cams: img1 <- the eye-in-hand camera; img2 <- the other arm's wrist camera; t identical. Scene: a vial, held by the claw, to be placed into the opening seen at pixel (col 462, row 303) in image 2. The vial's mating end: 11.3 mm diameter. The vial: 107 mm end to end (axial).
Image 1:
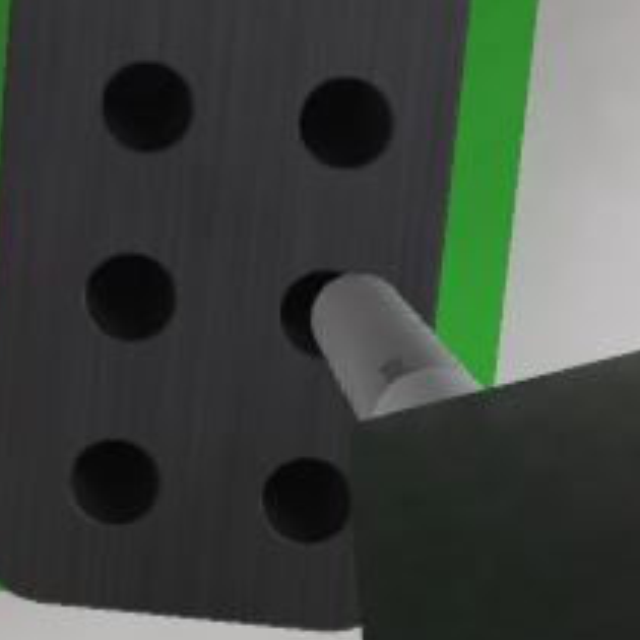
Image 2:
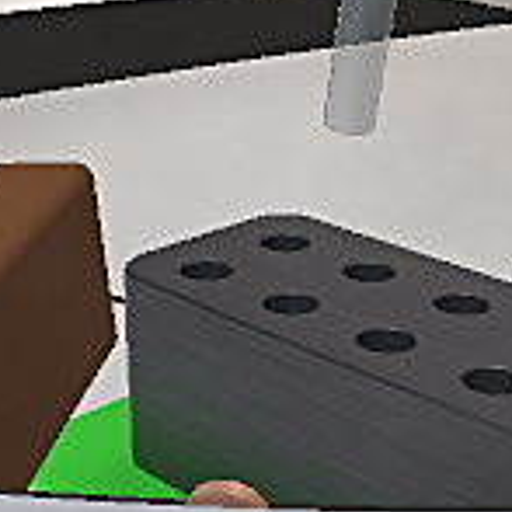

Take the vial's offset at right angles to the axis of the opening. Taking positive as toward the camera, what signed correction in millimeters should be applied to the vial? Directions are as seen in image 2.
-10.3 mm
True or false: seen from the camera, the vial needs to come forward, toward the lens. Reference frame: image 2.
False
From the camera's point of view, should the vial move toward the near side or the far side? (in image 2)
Toward the far side.
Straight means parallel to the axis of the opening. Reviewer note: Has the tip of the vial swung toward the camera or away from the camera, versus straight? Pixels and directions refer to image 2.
The tip has swung 2° away from the camera.
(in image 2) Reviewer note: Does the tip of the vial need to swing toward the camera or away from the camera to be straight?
The tip needs to swing 2° toward the camera.
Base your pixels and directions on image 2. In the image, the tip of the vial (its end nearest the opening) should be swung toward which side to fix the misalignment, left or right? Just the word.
right
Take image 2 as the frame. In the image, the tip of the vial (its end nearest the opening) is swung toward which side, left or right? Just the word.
left
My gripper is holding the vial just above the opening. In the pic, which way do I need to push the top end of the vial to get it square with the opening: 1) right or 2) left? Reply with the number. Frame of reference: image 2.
2
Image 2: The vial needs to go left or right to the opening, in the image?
Right
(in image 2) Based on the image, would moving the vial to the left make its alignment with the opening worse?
Yes
